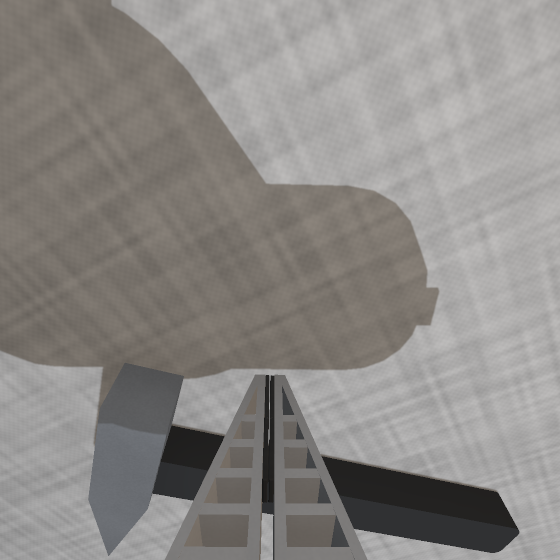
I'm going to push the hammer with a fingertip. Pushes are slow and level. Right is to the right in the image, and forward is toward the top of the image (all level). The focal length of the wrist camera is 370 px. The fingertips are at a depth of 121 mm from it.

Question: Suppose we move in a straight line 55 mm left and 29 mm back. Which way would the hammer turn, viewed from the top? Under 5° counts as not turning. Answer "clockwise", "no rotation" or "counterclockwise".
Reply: counterclockwise

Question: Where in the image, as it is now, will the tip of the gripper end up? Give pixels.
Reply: [120, 447]

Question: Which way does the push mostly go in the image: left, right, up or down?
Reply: left

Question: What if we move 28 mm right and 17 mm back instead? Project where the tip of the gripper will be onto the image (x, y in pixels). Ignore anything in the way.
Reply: [351, 422]

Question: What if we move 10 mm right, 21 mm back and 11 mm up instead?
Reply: [300, 456]

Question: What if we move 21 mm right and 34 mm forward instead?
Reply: [341, 293]
